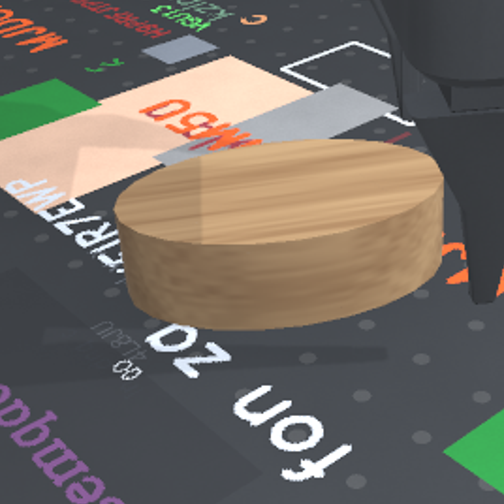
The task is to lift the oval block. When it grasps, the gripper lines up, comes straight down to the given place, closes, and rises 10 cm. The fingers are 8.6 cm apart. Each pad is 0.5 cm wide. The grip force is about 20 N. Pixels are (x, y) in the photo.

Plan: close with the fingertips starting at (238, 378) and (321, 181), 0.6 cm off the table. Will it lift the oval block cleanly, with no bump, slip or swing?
Yes
